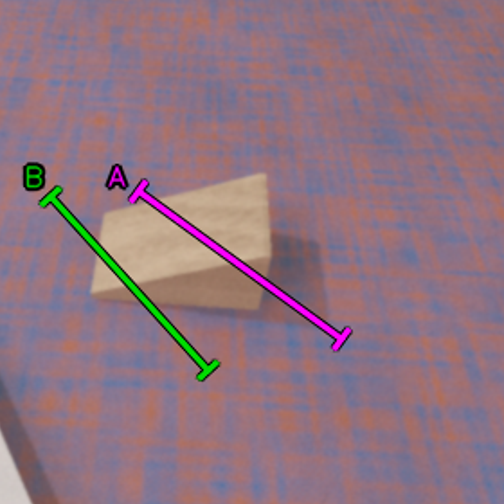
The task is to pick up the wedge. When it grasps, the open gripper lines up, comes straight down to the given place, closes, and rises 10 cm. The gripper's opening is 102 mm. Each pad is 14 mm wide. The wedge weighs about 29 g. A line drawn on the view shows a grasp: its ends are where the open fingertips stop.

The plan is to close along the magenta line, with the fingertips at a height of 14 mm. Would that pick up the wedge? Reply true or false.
false
